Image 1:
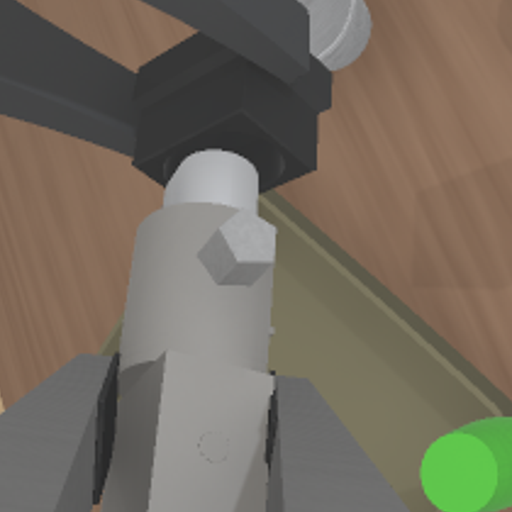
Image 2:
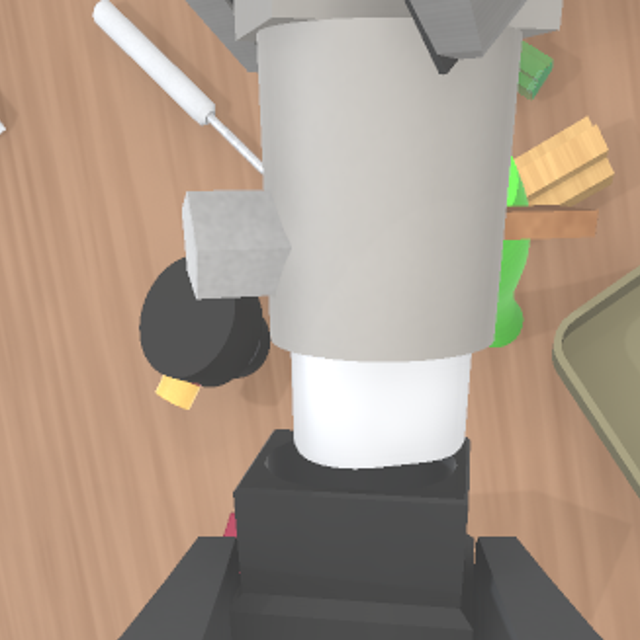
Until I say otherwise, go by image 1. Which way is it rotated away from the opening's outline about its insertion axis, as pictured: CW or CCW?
CCW
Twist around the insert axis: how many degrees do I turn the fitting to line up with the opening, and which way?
25.3°, clockwise
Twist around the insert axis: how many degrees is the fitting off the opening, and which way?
25.3°, counterclockwise
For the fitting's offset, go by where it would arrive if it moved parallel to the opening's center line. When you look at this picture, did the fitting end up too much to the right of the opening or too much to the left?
left
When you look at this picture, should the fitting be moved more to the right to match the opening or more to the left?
right
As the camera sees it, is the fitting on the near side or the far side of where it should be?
the far side
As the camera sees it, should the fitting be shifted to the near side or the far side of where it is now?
the near side
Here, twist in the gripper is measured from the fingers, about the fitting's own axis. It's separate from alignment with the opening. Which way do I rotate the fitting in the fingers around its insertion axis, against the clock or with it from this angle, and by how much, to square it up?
Against the clock, 19.5°
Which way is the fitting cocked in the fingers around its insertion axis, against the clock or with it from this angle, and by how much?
With the clock, 19.5°
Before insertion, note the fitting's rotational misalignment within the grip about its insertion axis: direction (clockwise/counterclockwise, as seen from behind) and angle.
Clockwise, 19.5°
